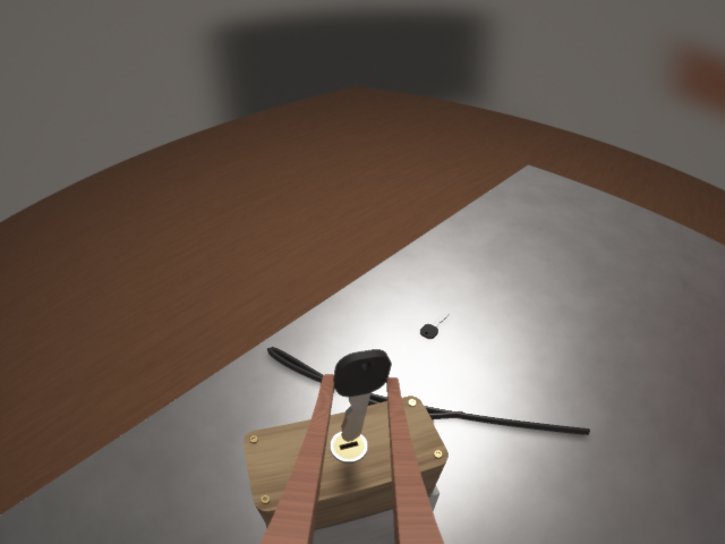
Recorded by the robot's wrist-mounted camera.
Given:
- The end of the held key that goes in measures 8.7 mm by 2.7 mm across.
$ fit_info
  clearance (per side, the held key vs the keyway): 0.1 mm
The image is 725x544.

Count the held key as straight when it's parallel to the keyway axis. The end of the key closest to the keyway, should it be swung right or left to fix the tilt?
It should be swung right.
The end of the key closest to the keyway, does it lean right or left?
It leans left.
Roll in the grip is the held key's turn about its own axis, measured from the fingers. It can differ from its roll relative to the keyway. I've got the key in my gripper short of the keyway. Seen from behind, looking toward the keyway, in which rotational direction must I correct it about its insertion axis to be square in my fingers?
Clockwise
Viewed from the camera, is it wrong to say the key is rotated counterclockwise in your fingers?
No
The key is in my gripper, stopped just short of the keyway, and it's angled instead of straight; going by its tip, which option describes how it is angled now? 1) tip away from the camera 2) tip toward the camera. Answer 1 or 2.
2
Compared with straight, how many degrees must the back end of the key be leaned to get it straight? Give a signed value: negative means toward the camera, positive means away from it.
-3°
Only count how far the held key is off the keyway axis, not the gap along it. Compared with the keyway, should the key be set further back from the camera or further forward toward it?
Further back
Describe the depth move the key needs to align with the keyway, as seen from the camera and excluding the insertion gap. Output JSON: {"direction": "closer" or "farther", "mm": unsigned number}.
{"direction": "farther", "mm": 2.5}
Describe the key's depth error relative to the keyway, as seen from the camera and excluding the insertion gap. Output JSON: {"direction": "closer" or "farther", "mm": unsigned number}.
{"direction": "closer", "mm": 2.5}
